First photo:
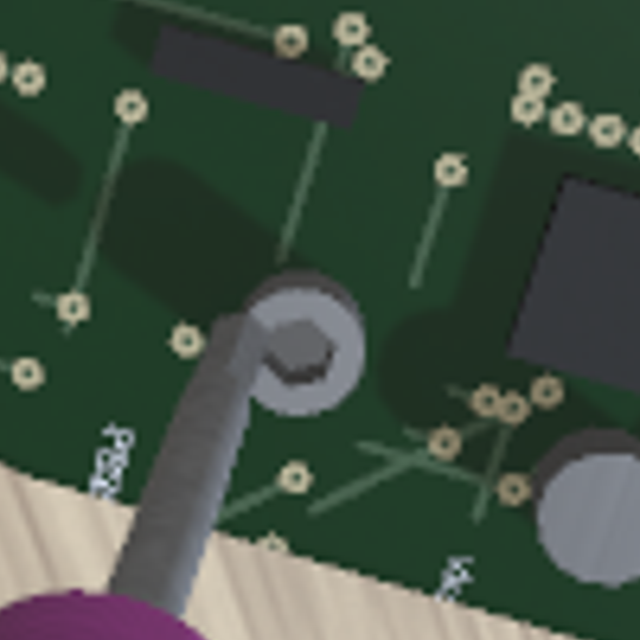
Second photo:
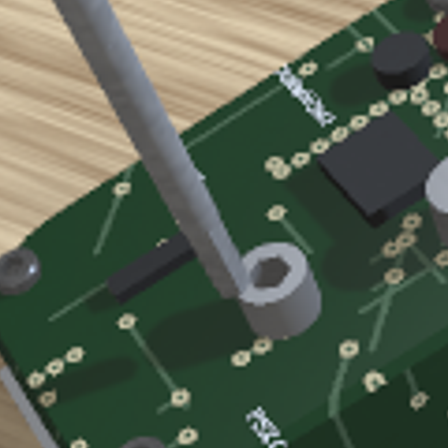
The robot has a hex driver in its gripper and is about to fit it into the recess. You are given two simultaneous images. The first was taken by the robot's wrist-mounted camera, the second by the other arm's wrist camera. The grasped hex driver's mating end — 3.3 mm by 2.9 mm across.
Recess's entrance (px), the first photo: [299, 352]
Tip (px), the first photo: [239, 340]
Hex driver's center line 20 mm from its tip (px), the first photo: [189, 477]
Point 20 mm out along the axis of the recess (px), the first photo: [294, 450]
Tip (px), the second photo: [233, 284]
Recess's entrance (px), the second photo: [268, 273]
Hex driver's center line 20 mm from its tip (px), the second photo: [159, 146]
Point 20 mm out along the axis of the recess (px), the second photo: [196, 110]
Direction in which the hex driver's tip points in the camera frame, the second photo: [0.39, 0.42, 0.82]
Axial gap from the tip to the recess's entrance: 1 mm
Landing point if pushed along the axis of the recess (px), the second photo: [237, 292]
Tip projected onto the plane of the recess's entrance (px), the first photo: [240, 335]
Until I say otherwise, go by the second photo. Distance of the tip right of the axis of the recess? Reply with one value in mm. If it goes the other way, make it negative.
-3
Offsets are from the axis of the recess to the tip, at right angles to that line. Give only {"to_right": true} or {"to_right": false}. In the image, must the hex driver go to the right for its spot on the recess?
{"to_right": true}
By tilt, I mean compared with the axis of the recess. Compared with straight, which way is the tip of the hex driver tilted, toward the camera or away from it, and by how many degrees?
Away from the camera, 7°
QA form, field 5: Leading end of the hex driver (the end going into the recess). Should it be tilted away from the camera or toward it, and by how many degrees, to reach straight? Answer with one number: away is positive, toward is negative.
-7°
